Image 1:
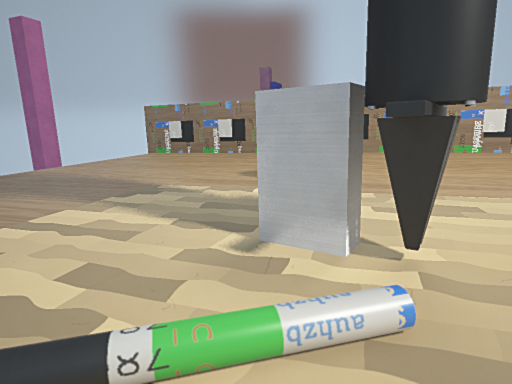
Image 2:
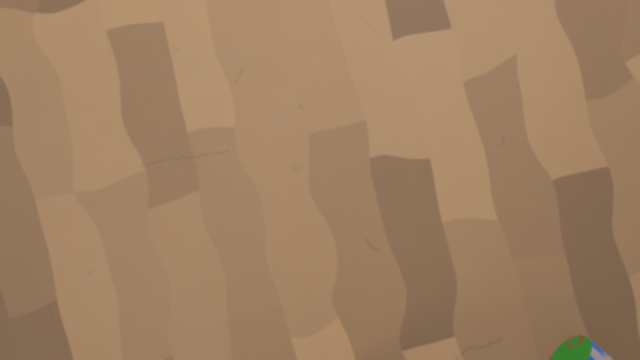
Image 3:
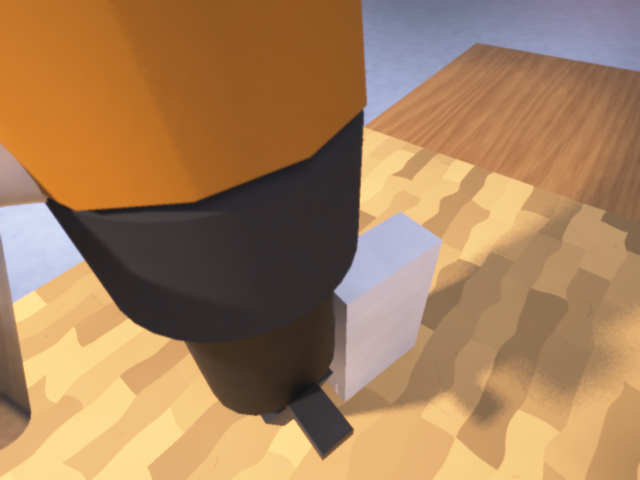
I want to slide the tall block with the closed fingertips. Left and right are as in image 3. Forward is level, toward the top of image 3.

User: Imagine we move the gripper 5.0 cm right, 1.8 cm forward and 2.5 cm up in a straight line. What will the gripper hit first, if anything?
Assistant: The tall block
